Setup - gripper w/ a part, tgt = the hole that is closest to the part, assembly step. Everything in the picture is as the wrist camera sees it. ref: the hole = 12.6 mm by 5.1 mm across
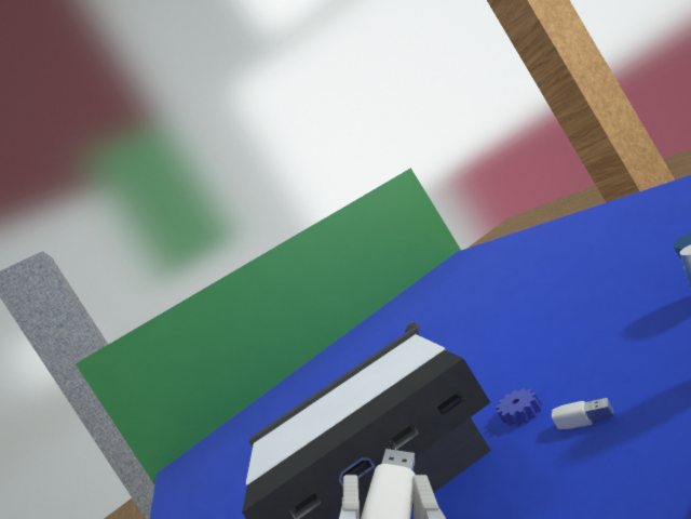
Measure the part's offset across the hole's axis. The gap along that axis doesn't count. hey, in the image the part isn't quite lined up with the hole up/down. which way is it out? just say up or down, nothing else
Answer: down
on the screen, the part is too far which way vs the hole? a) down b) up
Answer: a
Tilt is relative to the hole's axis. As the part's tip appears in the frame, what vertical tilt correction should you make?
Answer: Tip tilted down
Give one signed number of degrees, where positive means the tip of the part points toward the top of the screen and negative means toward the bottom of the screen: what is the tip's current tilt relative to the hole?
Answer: 15.2
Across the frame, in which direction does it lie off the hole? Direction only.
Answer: left
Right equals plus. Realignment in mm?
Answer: 3.6 mm
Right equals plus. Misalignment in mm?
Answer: -3.6 mm
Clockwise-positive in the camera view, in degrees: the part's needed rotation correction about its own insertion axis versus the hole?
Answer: -30.6°
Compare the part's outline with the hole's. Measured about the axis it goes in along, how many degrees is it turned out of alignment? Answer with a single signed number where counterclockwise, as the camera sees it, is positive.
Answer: -30.6 degrees
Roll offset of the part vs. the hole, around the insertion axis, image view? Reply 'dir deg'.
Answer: cw 30.6
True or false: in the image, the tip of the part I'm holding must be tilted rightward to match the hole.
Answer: False
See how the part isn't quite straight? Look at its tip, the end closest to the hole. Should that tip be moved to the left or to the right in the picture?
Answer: Left
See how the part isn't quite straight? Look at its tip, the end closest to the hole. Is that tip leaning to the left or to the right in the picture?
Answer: Right
